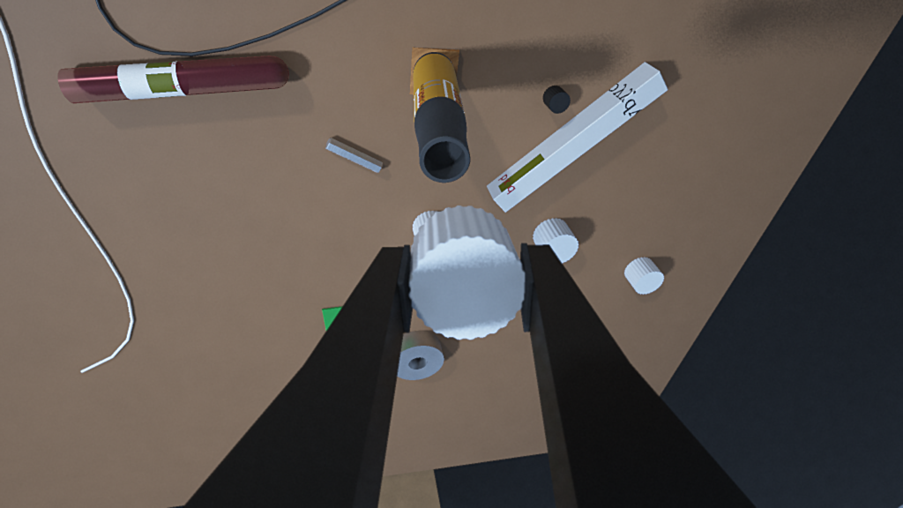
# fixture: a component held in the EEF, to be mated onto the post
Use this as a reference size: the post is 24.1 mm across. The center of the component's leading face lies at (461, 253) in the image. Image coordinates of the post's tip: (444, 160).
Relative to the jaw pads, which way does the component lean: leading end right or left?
left
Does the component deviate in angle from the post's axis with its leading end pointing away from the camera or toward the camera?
away
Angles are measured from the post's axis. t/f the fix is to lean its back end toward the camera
false
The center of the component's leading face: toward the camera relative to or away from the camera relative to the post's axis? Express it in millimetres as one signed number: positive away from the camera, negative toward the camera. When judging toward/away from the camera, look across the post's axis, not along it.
-16.4
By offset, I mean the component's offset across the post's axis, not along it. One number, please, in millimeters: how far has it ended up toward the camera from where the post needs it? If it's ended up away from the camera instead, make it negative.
+16.4 mm
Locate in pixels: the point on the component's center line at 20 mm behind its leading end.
(467, 285)
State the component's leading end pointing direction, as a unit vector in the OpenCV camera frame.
[-0.06, -0.43, 0.90]
